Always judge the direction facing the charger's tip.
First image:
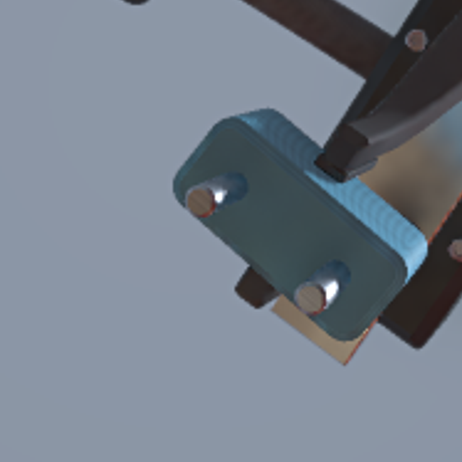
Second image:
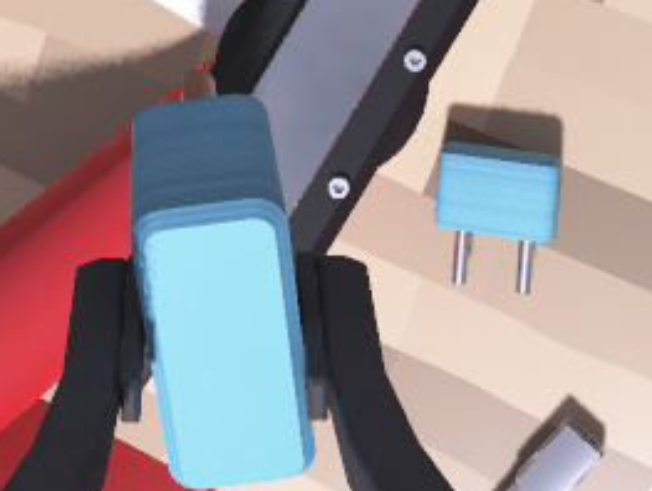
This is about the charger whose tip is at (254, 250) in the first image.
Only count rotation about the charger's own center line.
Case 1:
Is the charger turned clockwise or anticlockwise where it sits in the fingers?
Clockwise

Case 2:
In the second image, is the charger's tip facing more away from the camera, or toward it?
Away
